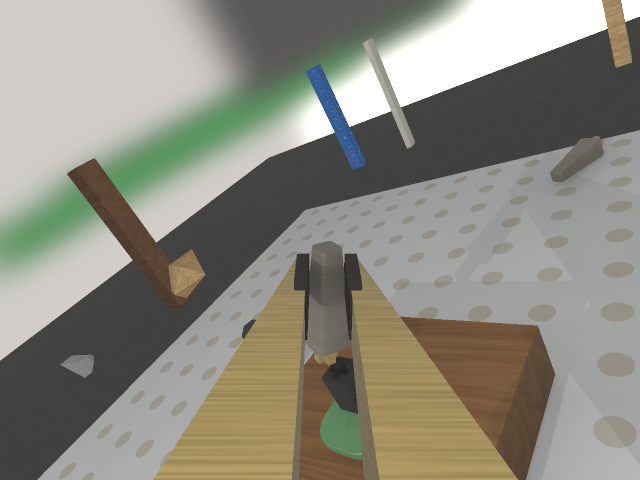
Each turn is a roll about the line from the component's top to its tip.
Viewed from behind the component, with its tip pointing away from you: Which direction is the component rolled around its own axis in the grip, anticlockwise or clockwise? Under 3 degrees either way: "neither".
Anticlockwise
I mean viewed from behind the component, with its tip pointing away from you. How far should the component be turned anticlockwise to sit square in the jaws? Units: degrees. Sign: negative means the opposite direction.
-31
